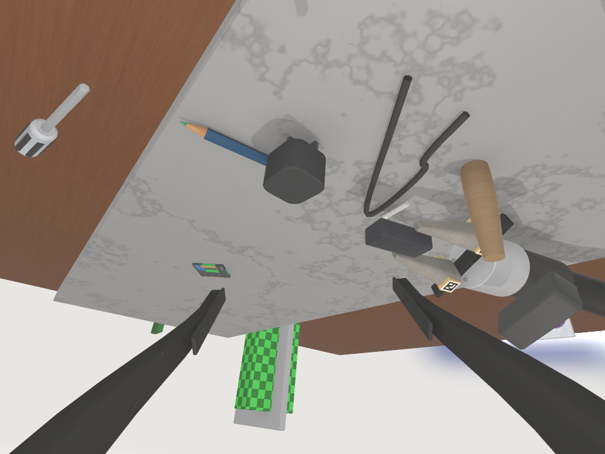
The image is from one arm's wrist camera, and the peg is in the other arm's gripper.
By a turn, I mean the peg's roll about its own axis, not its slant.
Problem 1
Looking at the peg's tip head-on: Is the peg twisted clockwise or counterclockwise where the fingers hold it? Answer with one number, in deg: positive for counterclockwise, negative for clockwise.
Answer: -24
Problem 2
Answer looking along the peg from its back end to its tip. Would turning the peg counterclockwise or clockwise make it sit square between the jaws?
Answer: Clockwise
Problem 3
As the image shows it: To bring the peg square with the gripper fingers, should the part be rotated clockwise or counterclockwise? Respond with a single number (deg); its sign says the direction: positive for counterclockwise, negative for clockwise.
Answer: 24
